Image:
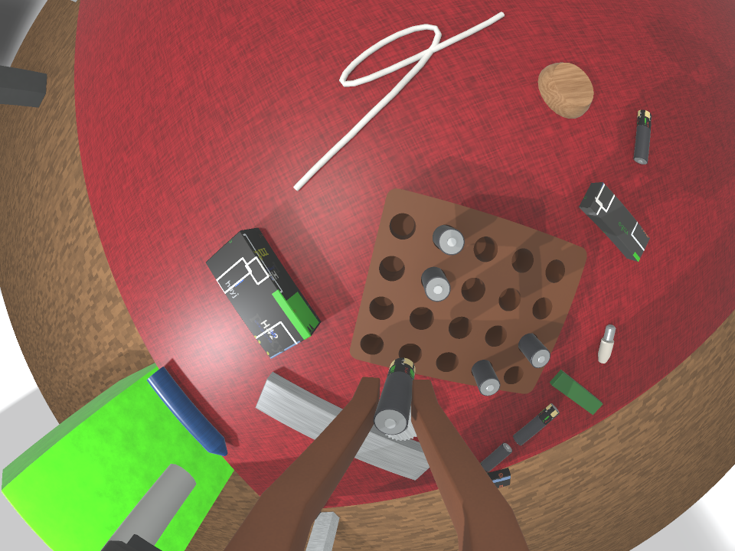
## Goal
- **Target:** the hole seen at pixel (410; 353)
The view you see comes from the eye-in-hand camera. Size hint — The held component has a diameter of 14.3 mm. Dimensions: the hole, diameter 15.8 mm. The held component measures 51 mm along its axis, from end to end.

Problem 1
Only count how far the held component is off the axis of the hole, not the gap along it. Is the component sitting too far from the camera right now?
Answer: No
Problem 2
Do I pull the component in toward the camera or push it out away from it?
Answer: Push it out away from the camera, 8.2 mm.
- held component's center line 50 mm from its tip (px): (390, 422)
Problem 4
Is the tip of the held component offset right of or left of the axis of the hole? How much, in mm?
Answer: left, 4.7 mm
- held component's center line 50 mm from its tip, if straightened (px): (400, 429)
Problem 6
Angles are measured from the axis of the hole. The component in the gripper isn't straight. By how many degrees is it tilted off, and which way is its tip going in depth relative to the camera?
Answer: 5°, tip away from the camera
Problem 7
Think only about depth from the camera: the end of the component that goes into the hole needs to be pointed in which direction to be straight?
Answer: Toward the camera
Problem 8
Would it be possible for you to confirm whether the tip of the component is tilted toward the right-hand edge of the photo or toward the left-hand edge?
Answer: It is tilted toward the right-hand edge.
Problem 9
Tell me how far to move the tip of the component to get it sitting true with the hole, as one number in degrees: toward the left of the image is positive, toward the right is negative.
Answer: 5°
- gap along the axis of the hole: 32.7 mm
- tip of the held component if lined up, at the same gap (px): (411, 380)
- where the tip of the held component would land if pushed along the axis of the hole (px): (403, 343)
